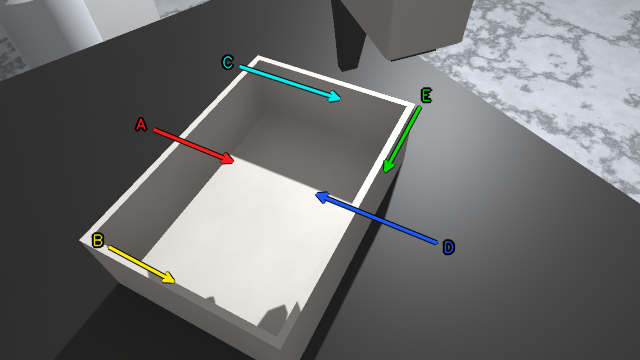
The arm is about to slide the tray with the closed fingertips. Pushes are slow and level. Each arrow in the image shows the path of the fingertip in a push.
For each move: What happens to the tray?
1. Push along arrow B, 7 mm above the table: It slides, and turns counterclockwise by about 20° (seen from above).
